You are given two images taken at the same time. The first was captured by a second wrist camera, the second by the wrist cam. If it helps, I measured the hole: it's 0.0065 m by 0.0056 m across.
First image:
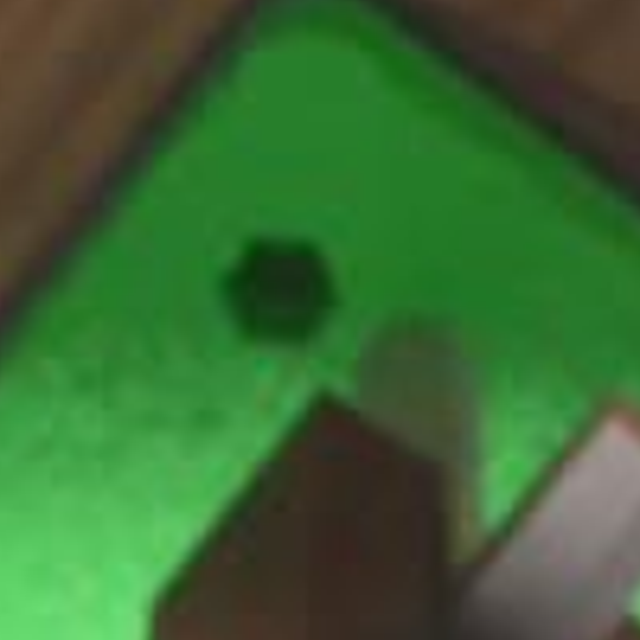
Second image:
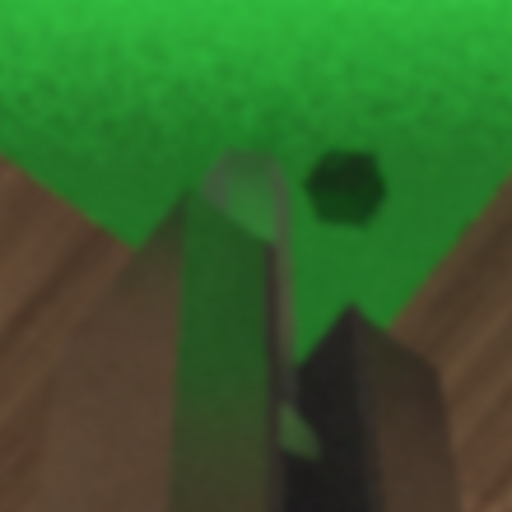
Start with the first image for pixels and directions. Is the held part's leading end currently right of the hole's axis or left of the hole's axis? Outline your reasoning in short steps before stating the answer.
Tip at (417, 362), hole at (279, 293)
Gap along the axis ≈ 4.4 mm
Pushed straight in, it lands at (420, 333)
Its miss has a component of 145.7 px right
Scale that way ≈ 19.04 px/mm
Offset = 145.7 / 19.04 = 7.7 mm
Answer: right
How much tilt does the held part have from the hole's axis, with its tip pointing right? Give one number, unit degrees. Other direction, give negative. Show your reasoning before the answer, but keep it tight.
Tip at (417, 362)
10 mm back along its center line: (417, 430)
If it were straight, that would be at (409, 431)
The difference has a component of 7.7 px right
At about 20.49 px/mm, that's 7.7 / 20.49 = 0.4 mm
Its tail end leans asin(0.4 / 10) = 2° that way, so its tip points left
Answer: -2
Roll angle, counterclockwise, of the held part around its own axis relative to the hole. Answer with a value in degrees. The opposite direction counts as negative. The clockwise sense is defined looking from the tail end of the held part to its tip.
0
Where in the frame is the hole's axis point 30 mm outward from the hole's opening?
(230, 507)
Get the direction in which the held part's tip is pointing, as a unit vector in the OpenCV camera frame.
[0.00, -0.17, 0.98]
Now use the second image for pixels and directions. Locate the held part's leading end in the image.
(245, 184)
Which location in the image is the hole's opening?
(345, 190)
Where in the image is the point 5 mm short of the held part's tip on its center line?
(245, 208)
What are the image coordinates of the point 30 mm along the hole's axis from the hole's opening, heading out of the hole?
(380, 354)
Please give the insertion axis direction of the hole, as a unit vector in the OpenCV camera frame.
[-0.04, -0.17, 0.98]
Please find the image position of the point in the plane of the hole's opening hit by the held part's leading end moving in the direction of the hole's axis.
(243, 163)
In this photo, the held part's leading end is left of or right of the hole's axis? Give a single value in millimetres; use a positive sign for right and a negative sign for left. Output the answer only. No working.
-7.0
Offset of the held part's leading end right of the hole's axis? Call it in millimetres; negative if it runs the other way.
-7.0
